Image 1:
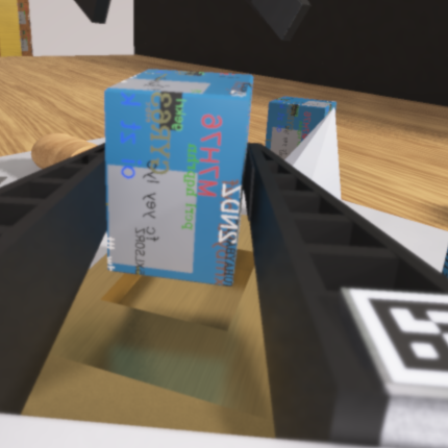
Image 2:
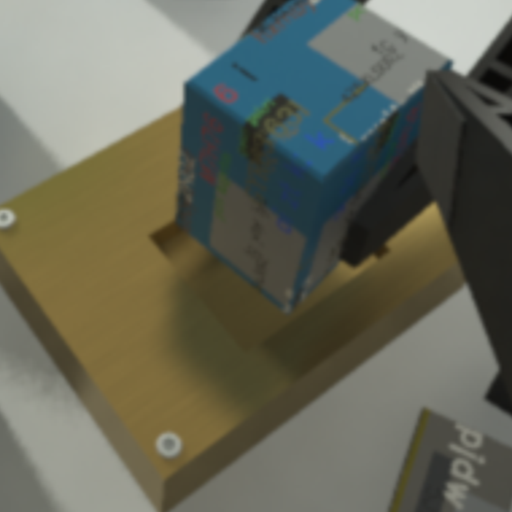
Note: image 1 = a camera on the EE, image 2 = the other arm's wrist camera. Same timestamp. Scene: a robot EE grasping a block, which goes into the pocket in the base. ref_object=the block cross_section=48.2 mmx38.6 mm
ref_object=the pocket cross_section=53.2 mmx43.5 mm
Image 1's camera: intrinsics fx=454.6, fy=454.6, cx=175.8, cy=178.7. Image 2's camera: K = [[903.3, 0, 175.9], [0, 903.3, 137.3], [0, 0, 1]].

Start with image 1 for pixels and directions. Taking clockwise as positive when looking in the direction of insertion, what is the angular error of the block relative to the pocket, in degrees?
-9.8°
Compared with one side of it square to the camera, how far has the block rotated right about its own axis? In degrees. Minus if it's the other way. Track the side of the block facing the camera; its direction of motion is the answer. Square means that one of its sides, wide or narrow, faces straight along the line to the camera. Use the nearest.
-8.7
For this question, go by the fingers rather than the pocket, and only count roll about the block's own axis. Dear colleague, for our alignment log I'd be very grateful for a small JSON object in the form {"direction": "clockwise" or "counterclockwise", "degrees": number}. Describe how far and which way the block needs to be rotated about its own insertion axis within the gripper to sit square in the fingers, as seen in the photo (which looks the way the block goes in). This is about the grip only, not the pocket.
{"direction": "counterclockwise", "degrees": 5.5}
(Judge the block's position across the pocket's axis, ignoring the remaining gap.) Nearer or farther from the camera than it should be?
nearer
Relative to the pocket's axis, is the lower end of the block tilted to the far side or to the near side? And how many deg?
far side, 1.0°
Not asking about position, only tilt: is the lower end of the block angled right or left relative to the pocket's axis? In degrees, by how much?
left, 0.7°
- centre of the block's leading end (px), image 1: (182, 243)
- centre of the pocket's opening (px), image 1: (187, 274)
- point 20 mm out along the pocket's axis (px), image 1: (189, 224)
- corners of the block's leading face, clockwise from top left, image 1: (147, 212), (238, 221), (229, 286), (111, 271)
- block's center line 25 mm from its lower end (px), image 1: (184, 177)
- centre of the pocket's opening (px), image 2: (269, 243)
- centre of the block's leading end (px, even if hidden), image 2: (288, 214)
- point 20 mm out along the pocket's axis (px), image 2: (278, 203)
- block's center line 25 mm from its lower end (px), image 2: (301, 157)
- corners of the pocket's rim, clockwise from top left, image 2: (147, 235), (290, 149), (391, 250), (245, 353)
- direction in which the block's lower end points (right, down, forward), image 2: [-0.03, 0.63, 0.78]
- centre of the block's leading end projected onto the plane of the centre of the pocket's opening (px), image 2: (281, 240)
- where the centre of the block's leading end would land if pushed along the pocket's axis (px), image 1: (181, 277)
